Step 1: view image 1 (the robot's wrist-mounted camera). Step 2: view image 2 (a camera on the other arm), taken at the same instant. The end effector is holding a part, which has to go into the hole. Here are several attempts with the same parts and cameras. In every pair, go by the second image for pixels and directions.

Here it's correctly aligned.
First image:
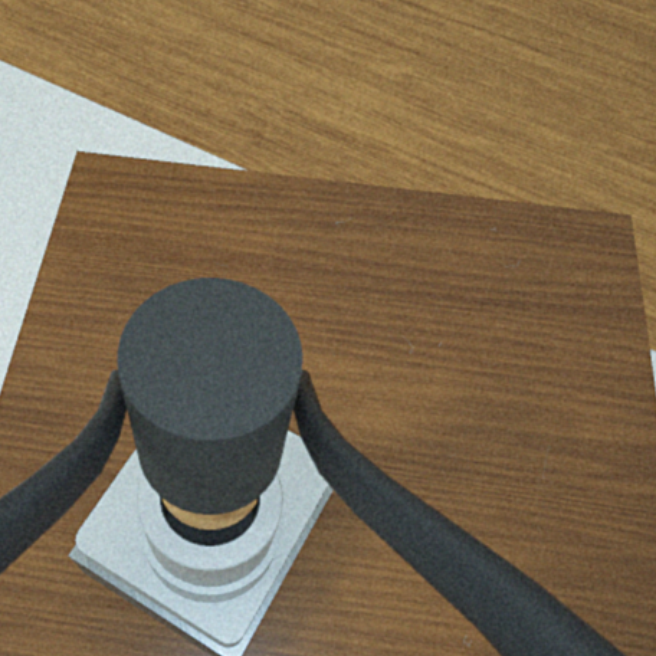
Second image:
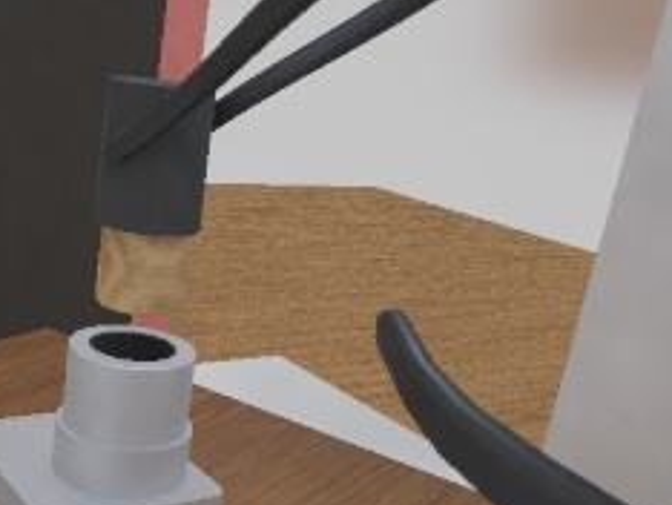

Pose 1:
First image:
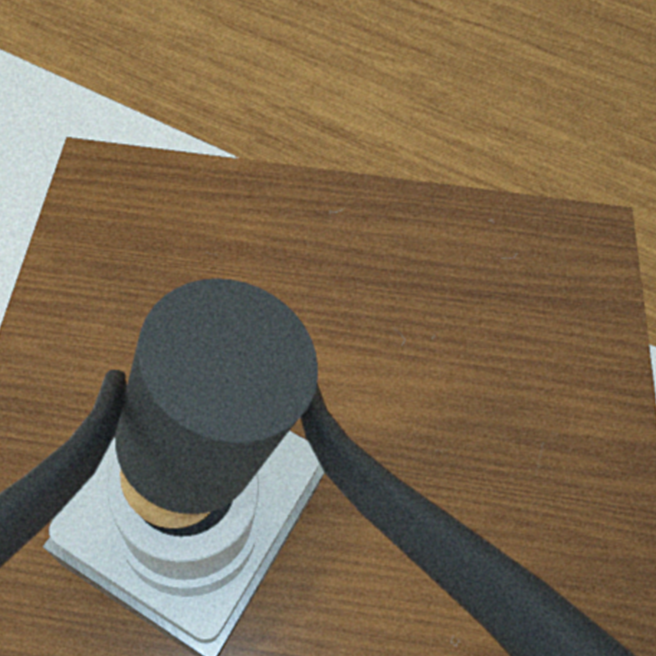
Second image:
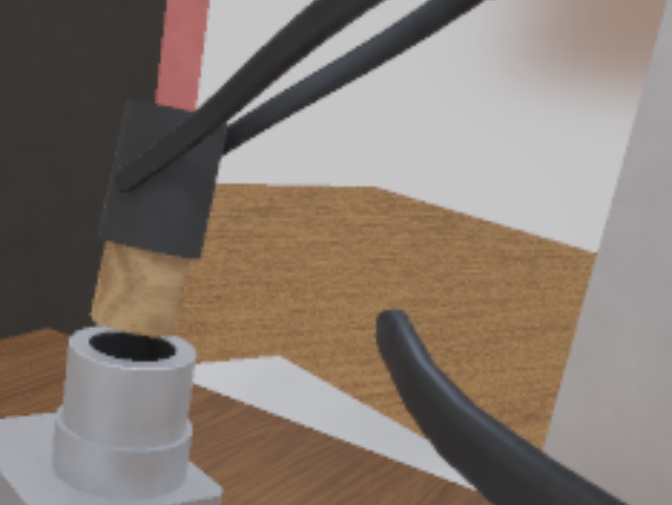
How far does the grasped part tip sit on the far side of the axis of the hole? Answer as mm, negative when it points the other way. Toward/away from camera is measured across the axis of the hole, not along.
-2.5
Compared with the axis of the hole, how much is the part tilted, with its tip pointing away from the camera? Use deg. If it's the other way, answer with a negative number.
-10.2
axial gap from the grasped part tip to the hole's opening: 6.5 mm

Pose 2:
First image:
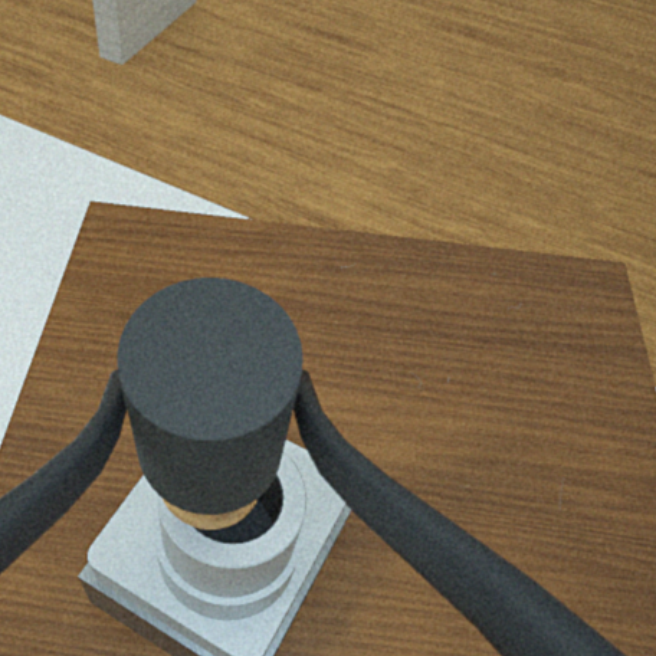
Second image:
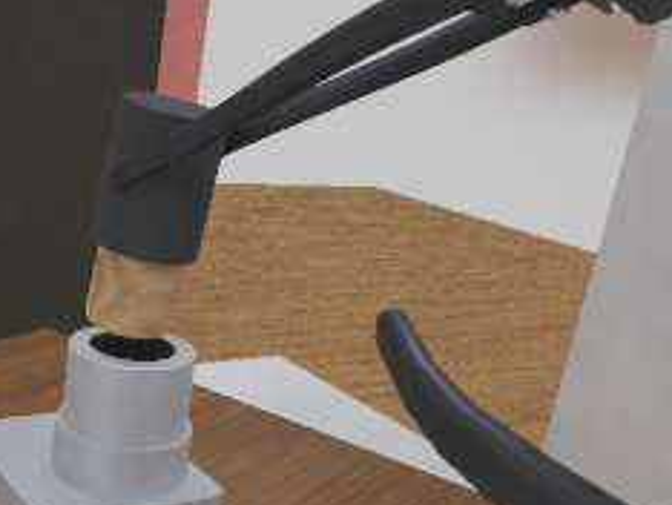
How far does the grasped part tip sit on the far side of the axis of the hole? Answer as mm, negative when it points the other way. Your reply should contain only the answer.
-5.2
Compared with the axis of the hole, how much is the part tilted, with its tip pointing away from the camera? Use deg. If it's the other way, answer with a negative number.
4.3
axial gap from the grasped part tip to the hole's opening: 9.1 mm
